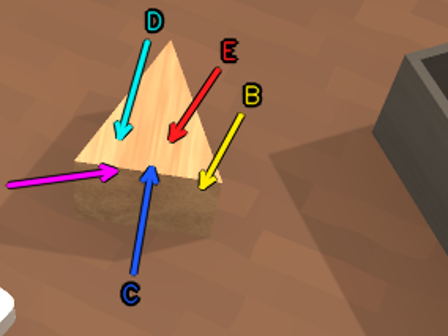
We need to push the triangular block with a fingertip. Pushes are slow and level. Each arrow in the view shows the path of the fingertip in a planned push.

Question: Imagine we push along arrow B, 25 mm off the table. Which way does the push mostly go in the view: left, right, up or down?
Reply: down

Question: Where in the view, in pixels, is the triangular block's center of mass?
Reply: (152, 155)

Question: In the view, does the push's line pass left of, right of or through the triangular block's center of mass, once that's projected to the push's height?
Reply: Right of it

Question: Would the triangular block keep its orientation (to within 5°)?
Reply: No.
